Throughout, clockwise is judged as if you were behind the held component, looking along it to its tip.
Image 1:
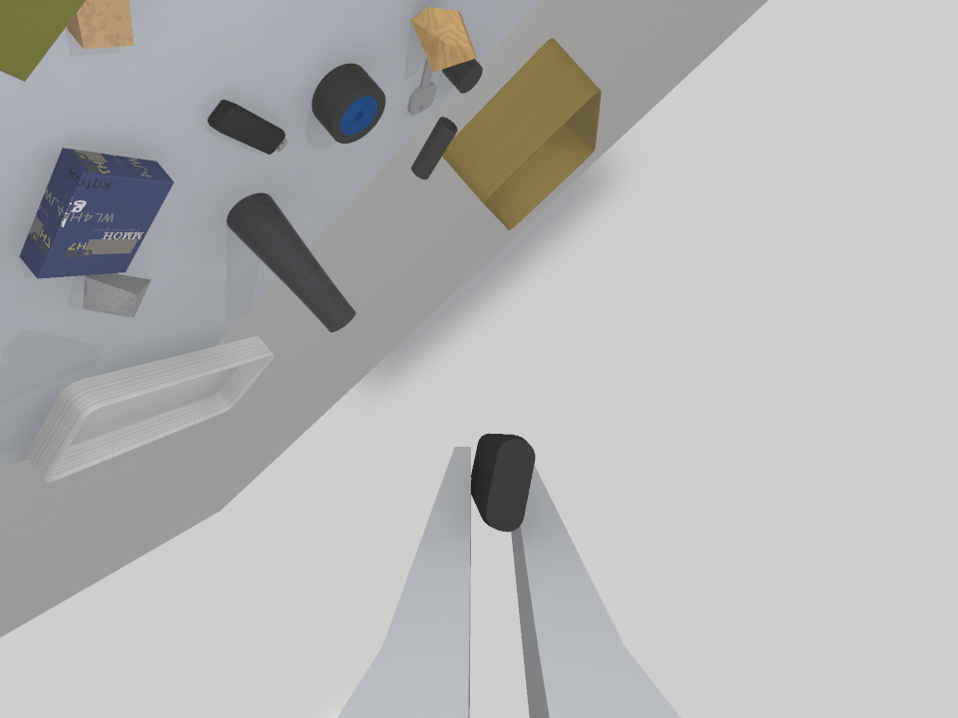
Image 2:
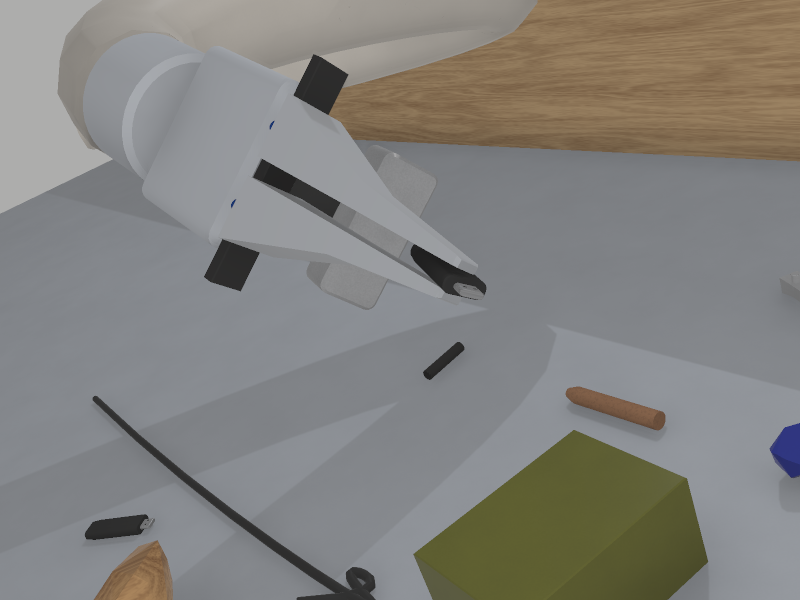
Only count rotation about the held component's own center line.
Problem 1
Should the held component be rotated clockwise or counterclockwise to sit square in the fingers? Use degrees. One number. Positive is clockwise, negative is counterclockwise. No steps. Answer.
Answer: -12
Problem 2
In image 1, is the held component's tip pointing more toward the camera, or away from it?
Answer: away
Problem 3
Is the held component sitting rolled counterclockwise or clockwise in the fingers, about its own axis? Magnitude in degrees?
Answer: 12 deg clockwise
